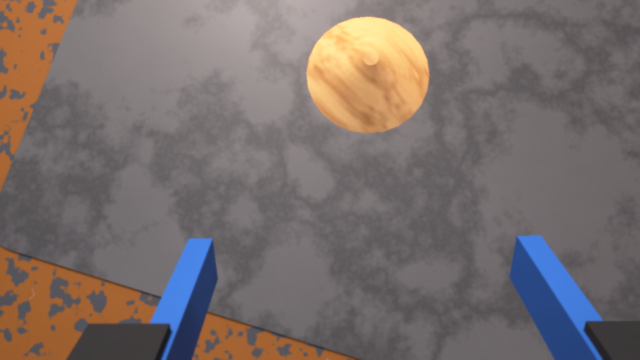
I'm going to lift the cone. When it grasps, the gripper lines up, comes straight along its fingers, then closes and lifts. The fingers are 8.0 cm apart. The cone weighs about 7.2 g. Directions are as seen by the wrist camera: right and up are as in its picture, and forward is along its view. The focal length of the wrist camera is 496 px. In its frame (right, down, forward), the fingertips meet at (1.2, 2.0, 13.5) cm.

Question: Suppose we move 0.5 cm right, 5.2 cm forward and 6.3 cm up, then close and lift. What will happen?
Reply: The fingers miss it, and close on air.

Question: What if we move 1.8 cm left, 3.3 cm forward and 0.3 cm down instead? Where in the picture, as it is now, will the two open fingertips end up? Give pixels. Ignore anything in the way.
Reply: (184, 251) and (420, 249)

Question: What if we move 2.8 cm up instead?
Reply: (216, 155) and (511, 152)
